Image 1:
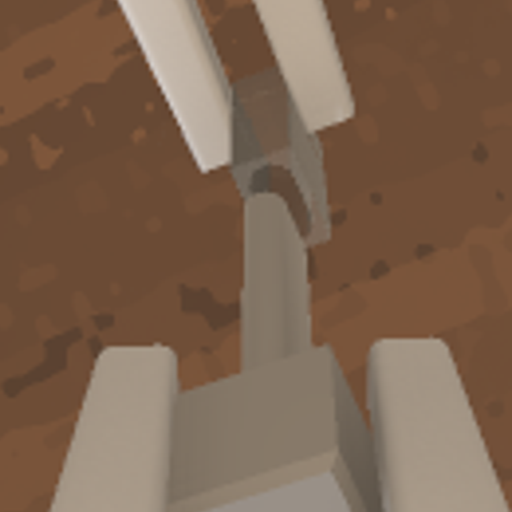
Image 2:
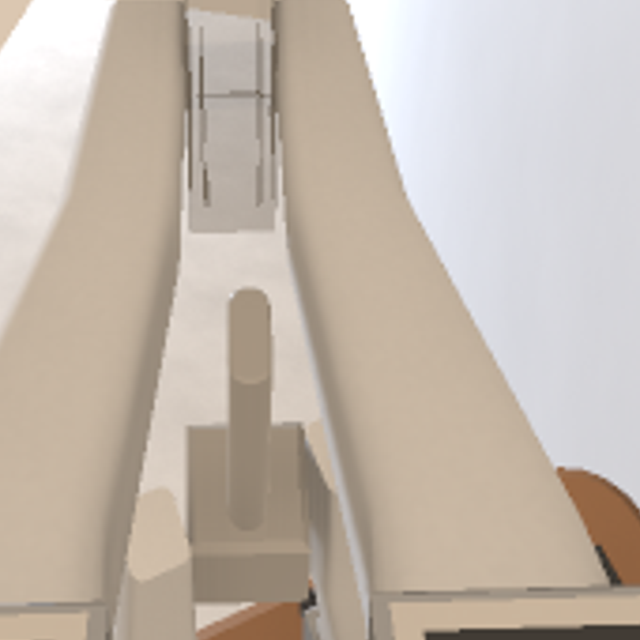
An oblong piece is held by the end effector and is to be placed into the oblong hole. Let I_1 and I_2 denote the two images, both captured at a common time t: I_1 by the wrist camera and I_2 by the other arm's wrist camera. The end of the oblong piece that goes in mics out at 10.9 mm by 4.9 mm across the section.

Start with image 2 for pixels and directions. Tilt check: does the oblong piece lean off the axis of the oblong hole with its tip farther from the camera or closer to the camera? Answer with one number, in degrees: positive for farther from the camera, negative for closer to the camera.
-1.3
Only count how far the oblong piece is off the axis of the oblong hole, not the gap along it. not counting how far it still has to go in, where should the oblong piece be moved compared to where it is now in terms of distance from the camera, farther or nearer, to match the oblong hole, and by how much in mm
farther, 6.8 mm
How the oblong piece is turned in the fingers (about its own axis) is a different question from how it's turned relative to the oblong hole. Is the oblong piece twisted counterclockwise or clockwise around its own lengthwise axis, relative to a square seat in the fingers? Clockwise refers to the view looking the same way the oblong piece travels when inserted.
Counterclockwise
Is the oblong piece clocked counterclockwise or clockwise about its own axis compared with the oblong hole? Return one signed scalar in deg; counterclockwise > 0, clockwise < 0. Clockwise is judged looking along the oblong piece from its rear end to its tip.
-0.3
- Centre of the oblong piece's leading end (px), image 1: (275, 230)
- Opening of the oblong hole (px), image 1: (280, 204)
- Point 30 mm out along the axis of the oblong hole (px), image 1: (286, 334)
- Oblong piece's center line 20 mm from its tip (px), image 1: (277, 331)
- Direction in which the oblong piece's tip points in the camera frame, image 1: [0.00, -0.37, 0.93]
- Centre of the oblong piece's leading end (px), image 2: (249, 332)
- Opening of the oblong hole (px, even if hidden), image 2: (232, 170)
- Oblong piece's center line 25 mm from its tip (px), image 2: (247, 443)
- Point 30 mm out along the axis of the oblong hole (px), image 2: (234, 328)
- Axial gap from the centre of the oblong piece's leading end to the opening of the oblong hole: 19.1 mm
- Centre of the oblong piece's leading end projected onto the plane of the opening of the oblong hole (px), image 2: (249, 227)
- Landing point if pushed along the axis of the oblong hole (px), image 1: (273, 156)
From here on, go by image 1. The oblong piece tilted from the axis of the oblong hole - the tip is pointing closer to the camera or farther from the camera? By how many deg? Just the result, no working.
1.4° closer
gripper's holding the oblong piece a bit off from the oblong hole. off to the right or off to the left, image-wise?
to the left
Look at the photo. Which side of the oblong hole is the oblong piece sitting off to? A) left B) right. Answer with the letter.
A
